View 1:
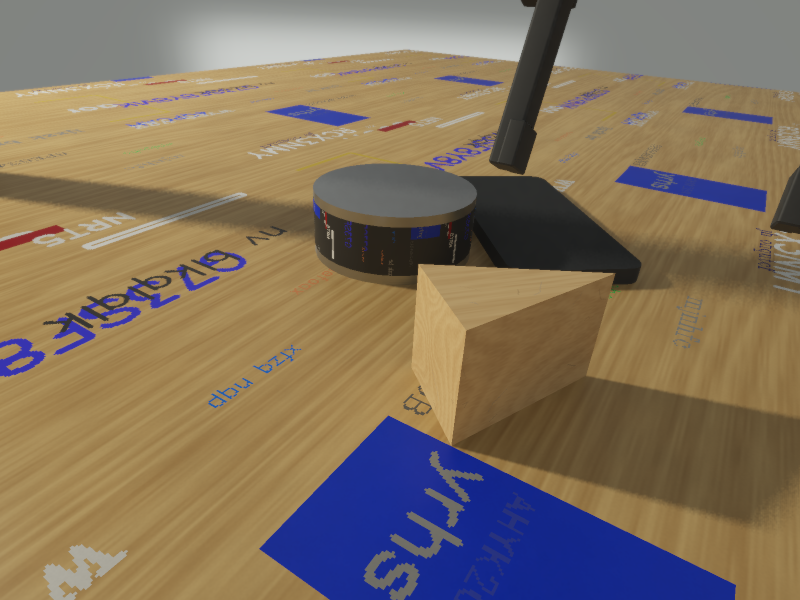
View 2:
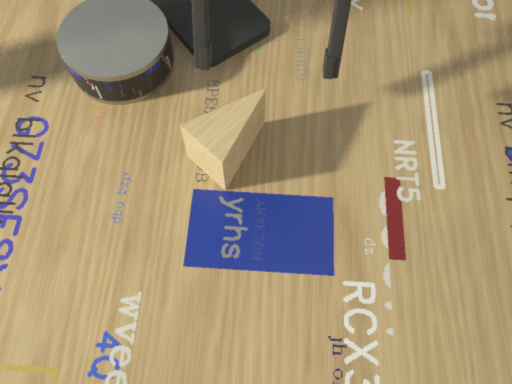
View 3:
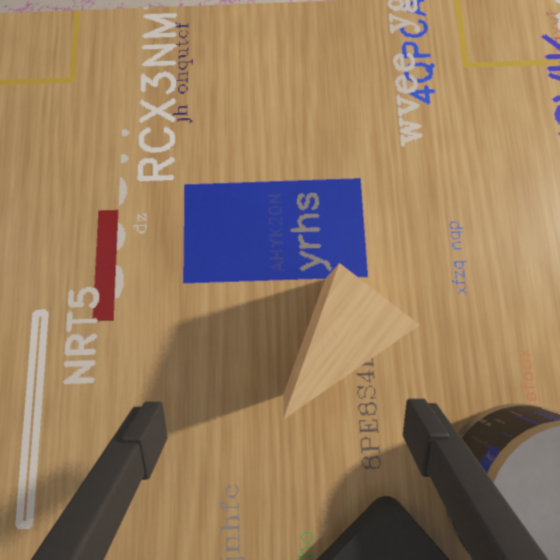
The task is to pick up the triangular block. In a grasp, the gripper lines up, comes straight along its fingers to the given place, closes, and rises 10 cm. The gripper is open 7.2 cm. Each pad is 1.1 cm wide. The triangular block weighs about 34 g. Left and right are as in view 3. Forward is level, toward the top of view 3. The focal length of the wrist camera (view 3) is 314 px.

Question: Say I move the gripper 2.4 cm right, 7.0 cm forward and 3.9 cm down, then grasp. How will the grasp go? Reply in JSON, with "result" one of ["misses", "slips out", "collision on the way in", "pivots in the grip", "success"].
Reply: {"result": "misses"}
